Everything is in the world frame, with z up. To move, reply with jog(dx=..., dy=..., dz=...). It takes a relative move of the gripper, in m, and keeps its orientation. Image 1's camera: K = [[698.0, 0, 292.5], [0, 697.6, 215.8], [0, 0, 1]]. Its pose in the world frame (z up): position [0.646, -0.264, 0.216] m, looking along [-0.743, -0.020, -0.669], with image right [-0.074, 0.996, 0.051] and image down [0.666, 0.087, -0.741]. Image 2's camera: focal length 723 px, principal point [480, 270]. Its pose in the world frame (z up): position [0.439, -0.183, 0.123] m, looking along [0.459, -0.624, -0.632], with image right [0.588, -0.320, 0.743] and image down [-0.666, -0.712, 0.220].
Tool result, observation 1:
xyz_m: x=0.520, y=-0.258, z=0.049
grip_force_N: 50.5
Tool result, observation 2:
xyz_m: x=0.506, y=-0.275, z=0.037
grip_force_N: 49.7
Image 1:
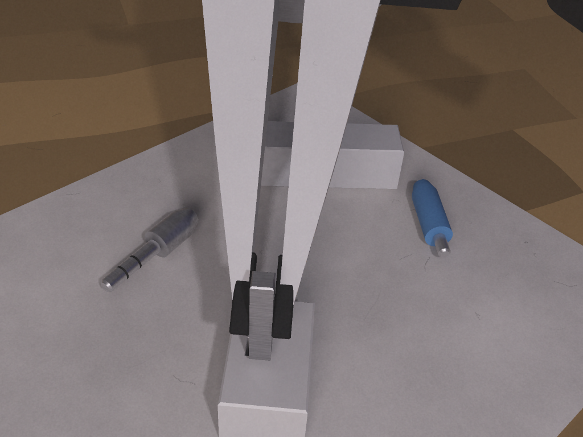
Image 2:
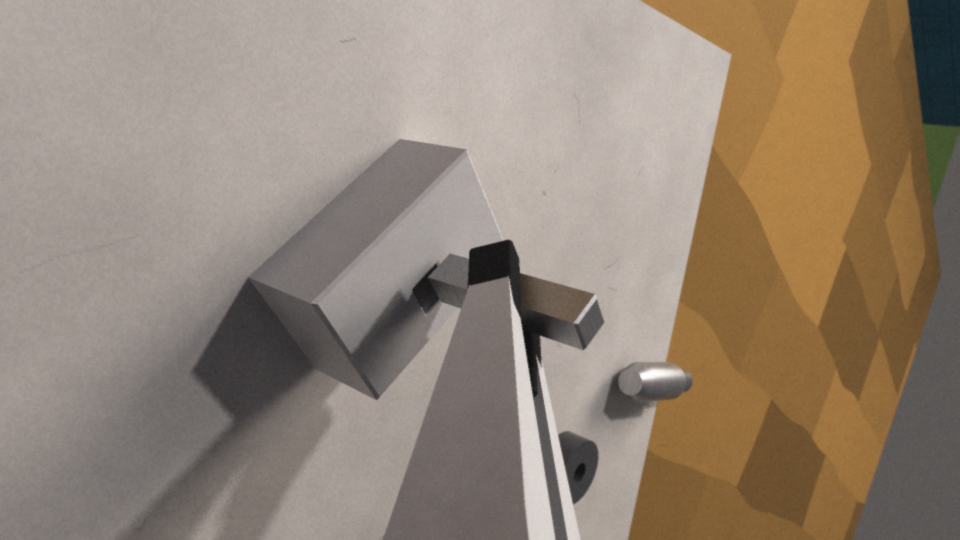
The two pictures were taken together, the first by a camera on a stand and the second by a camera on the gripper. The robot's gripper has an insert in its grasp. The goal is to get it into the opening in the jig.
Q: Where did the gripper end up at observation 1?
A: x=0.520, y=-0.258, z=0.049
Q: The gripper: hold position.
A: jog(dx=0.000, dy=0.000, dz=0.000)
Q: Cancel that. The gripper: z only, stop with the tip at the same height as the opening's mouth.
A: jog(dx=0.000, dy=0.000, dz=-0.002)
